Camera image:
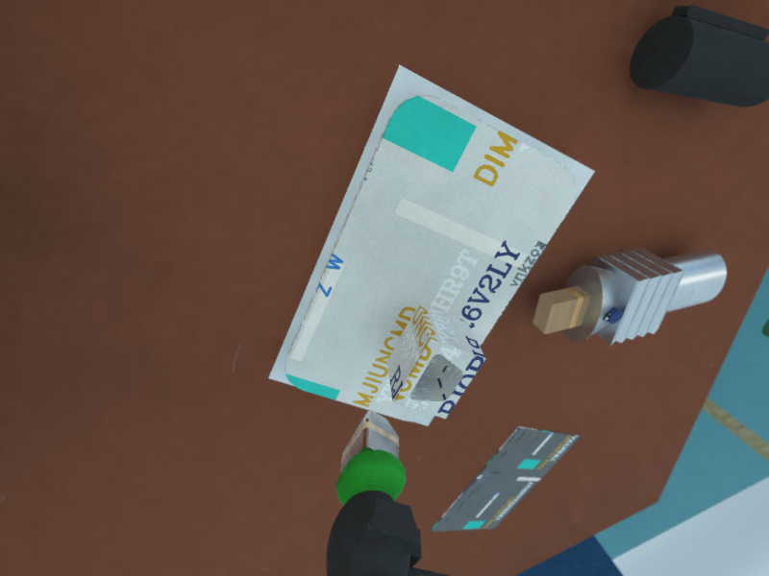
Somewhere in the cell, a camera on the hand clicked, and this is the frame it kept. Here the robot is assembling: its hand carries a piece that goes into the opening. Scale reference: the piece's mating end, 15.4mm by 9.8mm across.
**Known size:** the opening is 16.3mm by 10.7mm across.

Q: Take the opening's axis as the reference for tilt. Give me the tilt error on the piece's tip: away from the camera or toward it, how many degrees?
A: Toward the camera, 5°
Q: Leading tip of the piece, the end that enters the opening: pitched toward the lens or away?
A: Toward the lens
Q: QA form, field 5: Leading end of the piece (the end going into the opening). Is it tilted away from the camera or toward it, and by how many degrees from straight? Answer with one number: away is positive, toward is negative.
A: -5°
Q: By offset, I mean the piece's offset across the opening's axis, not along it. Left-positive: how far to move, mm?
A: -18.6 mm
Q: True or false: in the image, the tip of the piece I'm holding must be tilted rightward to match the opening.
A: False
